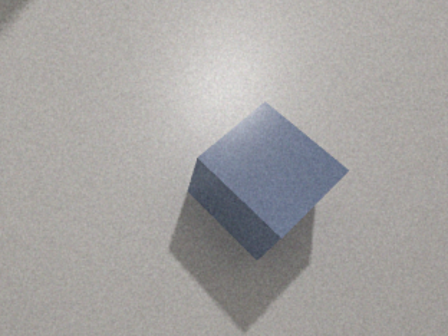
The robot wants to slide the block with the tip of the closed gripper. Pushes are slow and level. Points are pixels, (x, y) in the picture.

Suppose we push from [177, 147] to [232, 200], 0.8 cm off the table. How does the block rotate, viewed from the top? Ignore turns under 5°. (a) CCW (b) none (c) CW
a
